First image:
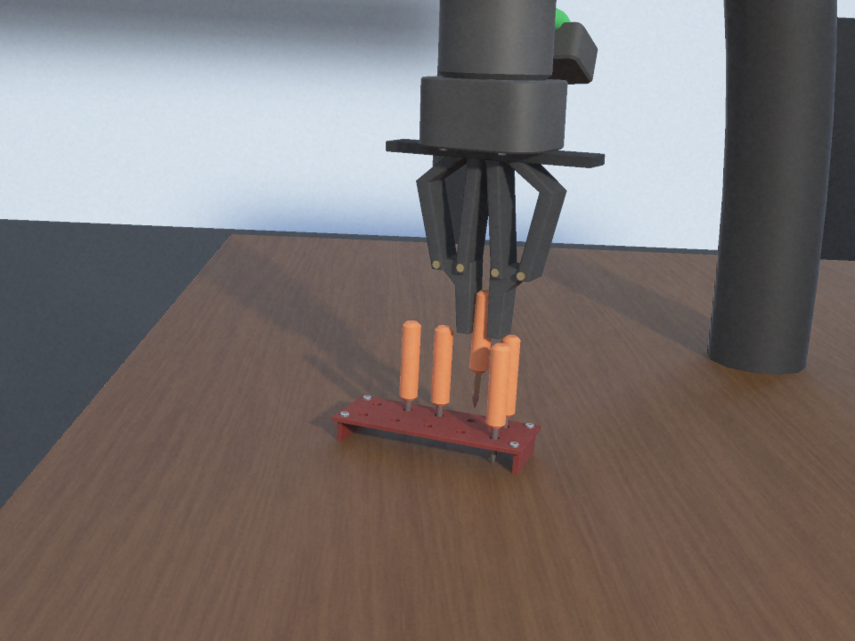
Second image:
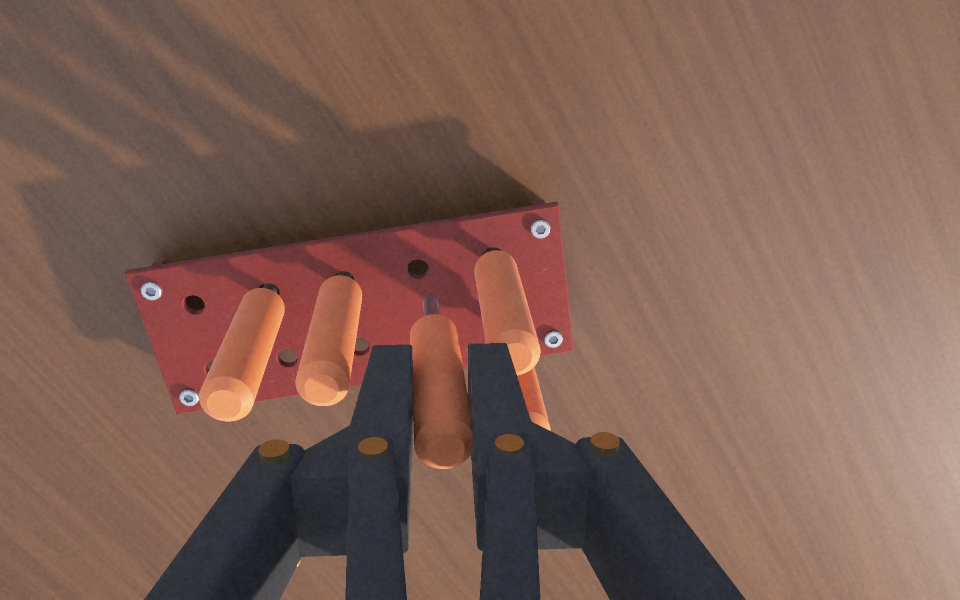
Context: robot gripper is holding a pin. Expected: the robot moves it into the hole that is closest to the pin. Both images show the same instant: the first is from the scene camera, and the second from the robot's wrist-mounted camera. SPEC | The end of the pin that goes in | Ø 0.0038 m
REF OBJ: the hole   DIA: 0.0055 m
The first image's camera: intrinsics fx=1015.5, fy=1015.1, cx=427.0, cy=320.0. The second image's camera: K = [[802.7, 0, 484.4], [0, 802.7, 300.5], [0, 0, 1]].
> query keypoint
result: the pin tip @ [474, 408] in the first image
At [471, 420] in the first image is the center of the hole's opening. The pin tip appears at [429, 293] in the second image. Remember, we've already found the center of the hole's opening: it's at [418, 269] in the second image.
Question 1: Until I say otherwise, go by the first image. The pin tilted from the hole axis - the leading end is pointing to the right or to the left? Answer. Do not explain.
left
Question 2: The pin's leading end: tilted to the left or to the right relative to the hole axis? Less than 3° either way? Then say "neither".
neither
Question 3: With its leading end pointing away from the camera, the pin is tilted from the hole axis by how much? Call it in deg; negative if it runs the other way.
0
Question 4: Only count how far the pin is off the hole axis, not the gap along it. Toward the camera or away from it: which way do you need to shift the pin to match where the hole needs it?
Away
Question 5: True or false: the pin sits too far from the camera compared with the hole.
False
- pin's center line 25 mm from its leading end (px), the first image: [478, 366]
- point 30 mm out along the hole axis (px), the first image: [474, 371]
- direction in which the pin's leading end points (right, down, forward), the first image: [-0.08, 0.96, 0.25]
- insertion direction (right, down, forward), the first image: [-0.05, 0.97, 0.25]
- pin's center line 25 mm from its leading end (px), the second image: [433, 337]
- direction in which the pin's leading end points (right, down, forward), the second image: [-0.10, -0.41, 0.91]
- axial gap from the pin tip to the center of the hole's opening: 9.1 mm
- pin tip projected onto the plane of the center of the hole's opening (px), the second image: [428, 279]
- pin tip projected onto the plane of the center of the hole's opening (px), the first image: [473, 423]
